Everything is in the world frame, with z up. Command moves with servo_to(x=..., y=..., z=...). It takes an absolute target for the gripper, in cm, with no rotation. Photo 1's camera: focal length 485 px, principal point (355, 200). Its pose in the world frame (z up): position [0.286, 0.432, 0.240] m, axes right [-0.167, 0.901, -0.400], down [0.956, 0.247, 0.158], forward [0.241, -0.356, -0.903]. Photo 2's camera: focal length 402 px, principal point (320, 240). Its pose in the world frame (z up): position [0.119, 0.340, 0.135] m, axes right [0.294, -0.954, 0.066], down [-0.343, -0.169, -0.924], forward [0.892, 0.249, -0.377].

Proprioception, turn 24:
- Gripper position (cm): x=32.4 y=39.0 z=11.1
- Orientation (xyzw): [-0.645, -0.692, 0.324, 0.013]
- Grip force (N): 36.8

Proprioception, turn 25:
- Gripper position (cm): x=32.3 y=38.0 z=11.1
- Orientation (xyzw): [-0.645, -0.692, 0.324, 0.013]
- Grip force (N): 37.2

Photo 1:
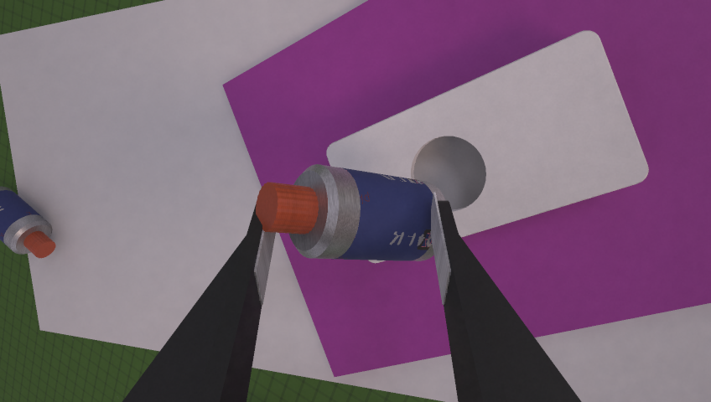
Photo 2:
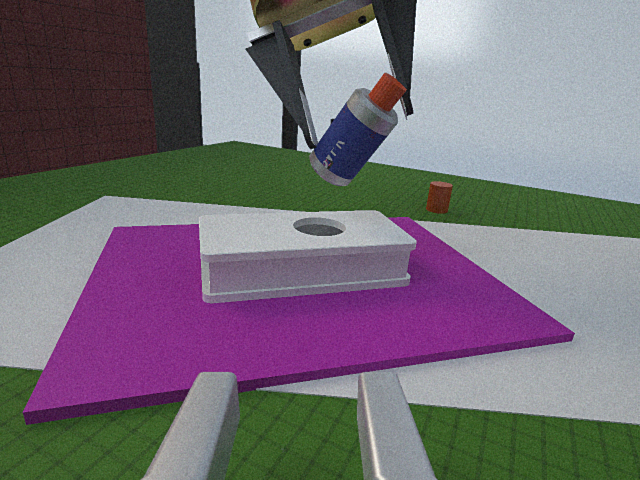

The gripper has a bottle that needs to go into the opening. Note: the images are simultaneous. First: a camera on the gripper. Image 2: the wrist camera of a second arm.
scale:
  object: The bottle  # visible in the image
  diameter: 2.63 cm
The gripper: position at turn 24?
x=32.4 y=39.0 z=11.1

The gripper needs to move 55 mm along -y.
servo_to(x=32.3, y=32.5, z=11.1)

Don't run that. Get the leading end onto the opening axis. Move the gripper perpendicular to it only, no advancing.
servo_to(x=31.0, y=37.9, z=11.1)
